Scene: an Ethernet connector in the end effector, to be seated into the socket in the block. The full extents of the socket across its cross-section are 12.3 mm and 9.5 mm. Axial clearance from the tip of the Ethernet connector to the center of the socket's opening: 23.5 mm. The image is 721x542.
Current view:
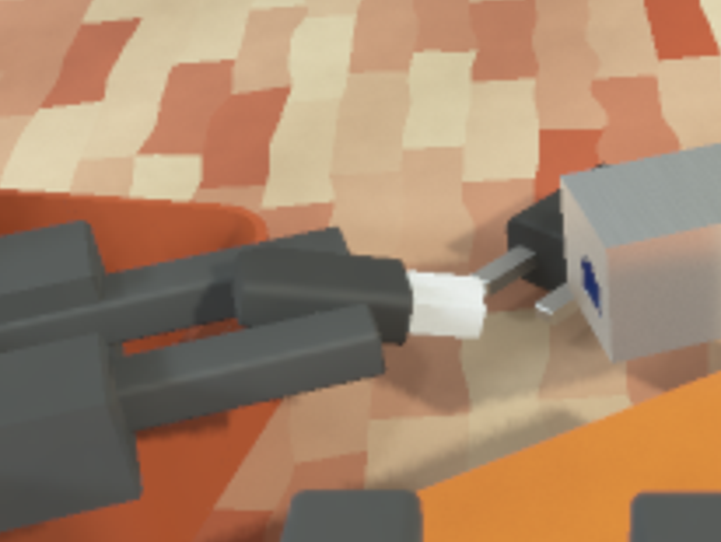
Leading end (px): x=477, y=308
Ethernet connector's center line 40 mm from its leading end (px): x=274, y=291
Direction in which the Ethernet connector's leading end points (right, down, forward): [0.94, 0.02, 0.34]
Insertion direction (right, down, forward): [0.96, -0.24, 0.16]
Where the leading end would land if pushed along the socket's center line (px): x=589, y=283
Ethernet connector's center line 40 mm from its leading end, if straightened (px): x=278, y=352
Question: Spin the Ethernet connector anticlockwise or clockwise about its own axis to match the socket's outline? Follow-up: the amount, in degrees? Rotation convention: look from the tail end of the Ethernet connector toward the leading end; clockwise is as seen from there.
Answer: Unclear from this view: somewhere between 18 deg clockwise and 11 deg anticlockwise. I'd look again from closer, or from another side.
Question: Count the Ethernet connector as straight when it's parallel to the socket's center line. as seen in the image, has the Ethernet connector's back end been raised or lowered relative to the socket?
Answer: it's been raised.
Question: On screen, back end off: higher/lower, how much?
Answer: Higher, 16°
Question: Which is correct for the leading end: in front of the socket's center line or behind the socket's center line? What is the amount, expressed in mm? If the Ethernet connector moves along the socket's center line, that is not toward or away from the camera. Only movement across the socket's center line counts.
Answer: Unclear from this view: probably between 1 mm in front and 13 mm behind. A closer look or another angle would help.
